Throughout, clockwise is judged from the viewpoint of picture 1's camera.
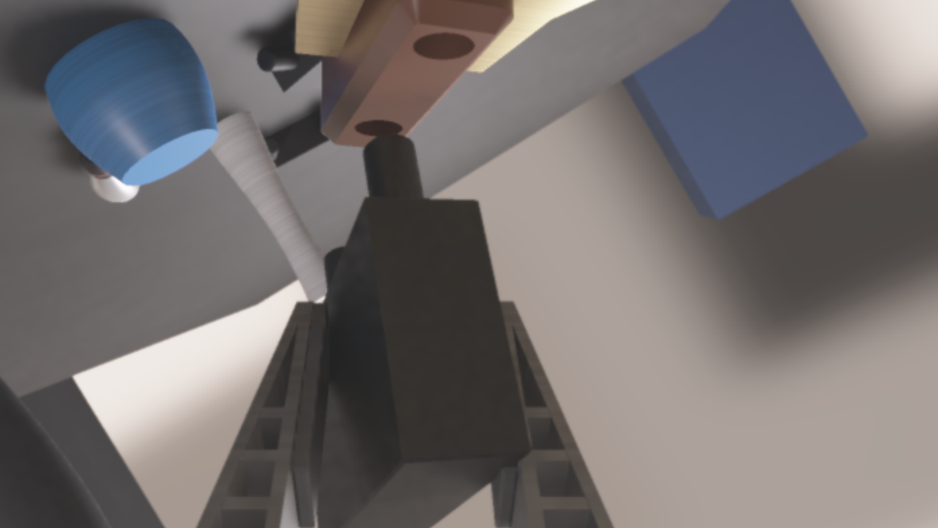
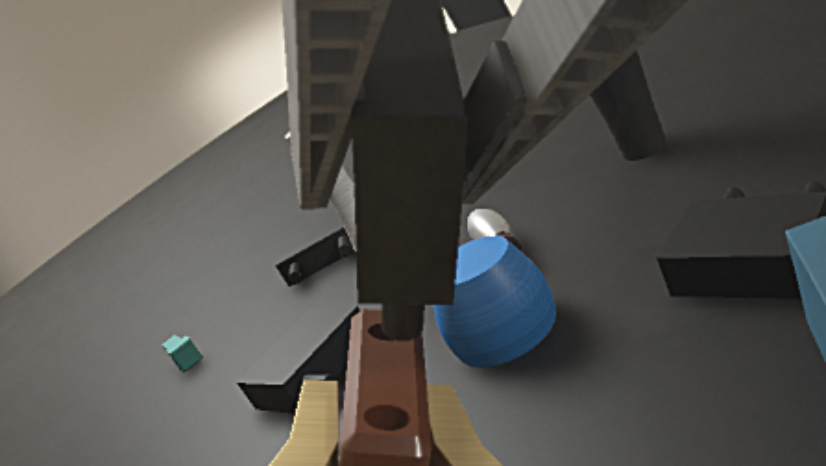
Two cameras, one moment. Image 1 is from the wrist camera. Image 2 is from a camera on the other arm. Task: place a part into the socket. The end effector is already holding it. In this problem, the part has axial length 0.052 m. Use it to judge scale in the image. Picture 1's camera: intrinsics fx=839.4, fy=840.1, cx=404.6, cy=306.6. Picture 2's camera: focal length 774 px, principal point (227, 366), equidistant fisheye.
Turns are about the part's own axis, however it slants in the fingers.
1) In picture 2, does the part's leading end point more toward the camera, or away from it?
away
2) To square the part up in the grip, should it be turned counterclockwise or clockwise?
counterclockwise
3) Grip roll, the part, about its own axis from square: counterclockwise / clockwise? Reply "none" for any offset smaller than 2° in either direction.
clockwise
